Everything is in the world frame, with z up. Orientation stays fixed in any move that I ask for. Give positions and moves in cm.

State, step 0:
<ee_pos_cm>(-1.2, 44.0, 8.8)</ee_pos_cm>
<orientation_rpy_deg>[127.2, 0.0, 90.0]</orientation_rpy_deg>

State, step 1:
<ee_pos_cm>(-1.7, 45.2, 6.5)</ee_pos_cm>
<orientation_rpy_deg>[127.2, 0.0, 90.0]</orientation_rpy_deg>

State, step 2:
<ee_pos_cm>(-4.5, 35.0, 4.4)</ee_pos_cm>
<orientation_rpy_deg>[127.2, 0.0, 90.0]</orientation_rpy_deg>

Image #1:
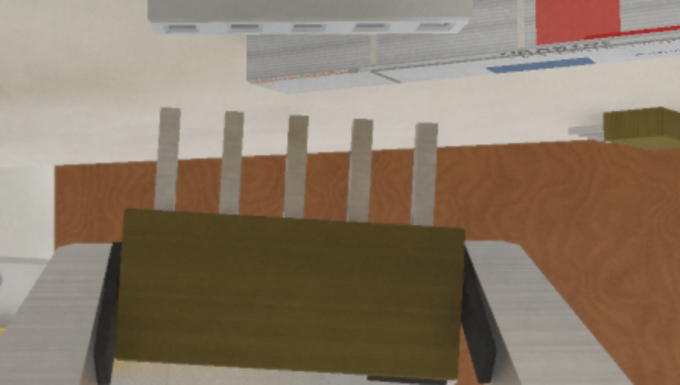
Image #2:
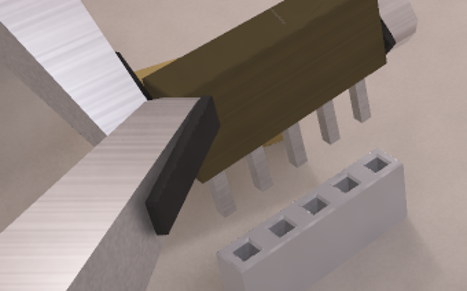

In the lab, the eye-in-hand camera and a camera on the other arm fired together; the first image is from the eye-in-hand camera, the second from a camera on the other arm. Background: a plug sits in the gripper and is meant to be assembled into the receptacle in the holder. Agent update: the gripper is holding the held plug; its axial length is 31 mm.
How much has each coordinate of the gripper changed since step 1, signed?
(-2.8, -10.2, -2.1)
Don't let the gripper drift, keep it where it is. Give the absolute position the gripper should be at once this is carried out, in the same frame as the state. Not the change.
(-4.5, 35.0, 4.4)
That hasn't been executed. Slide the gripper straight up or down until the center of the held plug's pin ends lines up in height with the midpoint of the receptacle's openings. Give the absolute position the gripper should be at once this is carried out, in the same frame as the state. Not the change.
(-4.5, 35.0, 3.3)
